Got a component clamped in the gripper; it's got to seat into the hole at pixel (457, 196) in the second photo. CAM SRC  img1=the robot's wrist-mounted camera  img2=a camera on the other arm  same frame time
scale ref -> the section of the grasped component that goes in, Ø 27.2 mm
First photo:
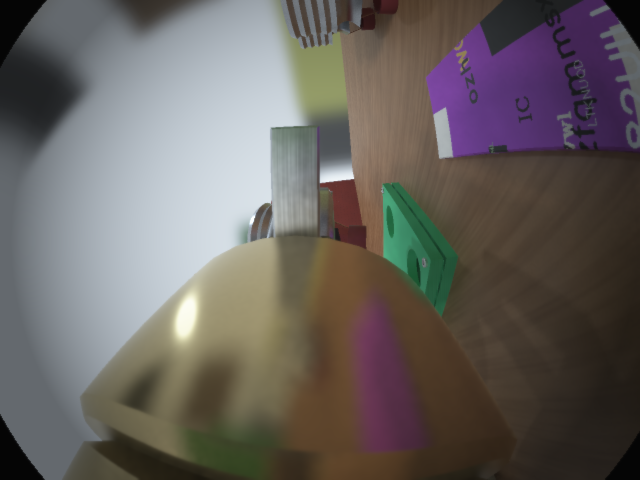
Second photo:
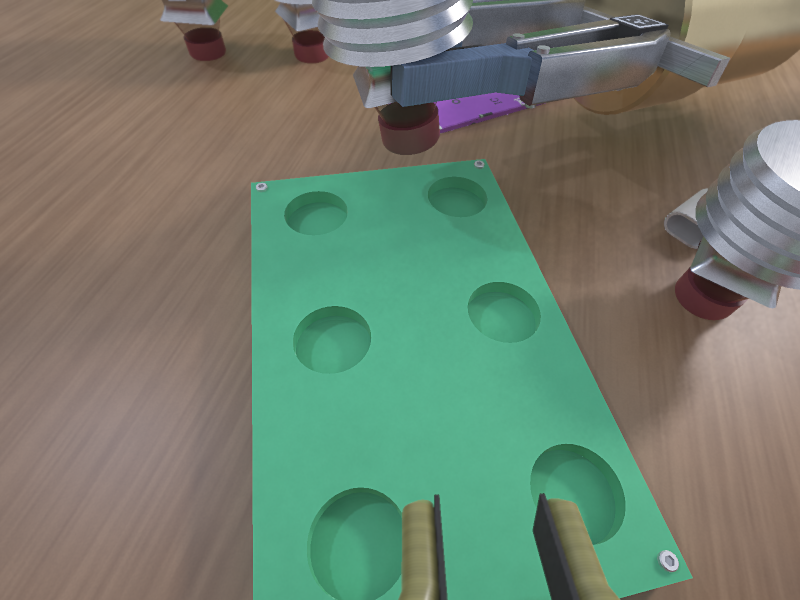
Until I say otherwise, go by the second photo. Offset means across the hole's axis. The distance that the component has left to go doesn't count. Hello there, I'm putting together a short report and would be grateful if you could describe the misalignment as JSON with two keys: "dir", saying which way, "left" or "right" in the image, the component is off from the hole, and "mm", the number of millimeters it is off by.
{"dir": "left", "mm": 25.8}

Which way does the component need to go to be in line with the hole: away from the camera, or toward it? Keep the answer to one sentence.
It needs to go toward the camera.

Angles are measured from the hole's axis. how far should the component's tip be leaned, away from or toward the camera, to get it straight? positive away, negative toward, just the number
+1.8°

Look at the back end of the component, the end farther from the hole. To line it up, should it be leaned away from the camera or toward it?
Toward it

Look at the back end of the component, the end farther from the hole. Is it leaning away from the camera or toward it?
Away

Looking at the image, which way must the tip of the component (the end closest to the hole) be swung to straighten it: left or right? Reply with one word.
left

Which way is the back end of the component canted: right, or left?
It's canted left.
